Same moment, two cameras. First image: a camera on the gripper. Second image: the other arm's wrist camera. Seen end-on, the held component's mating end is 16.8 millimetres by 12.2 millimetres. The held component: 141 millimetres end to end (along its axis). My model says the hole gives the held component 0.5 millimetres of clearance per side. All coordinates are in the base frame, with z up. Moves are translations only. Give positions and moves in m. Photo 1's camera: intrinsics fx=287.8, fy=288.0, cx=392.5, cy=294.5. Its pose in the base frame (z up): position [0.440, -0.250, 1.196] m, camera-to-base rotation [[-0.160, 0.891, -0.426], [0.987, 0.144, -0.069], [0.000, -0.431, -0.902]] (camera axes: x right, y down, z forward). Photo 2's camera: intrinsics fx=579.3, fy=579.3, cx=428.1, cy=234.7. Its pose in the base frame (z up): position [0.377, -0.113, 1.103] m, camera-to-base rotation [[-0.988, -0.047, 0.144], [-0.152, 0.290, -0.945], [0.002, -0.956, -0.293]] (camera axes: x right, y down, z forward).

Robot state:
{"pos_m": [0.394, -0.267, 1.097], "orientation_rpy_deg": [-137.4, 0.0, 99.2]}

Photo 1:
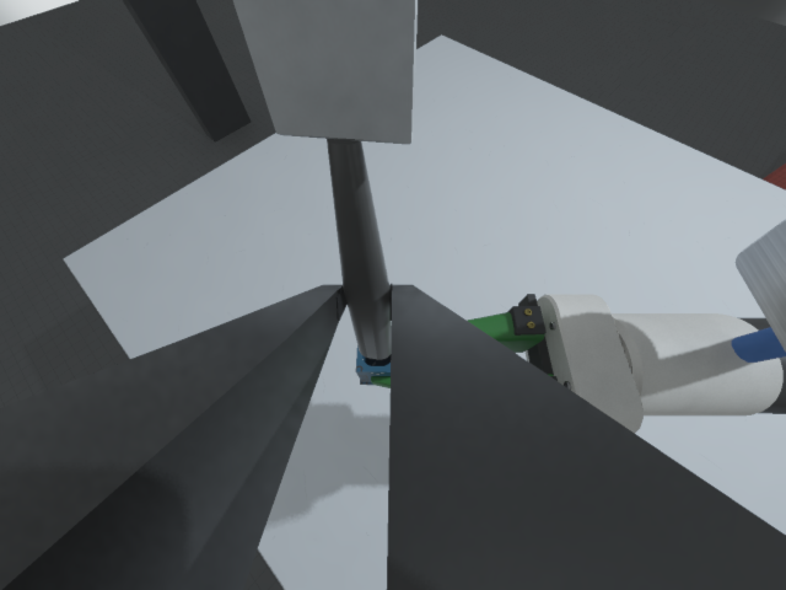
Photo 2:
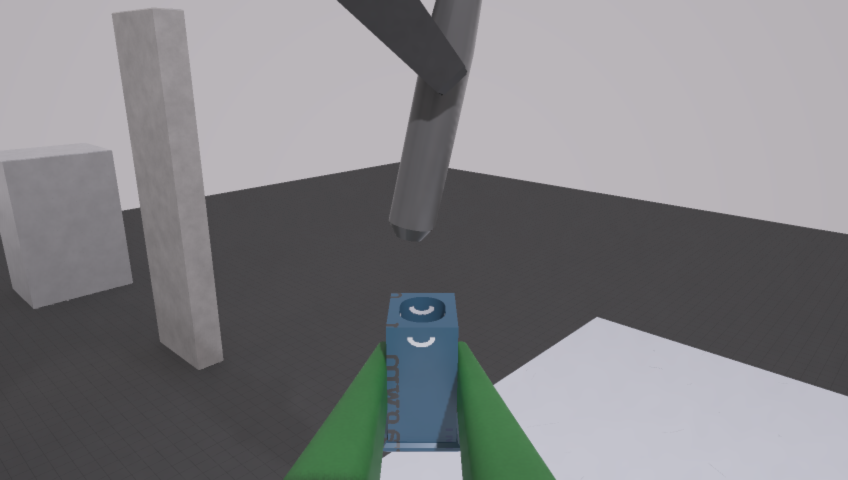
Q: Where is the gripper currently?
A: [0.394, -0.267, 1.097]
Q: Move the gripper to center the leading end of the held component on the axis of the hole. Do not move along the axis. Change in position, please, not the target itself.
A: [-0.003, -0.001, 0.000]
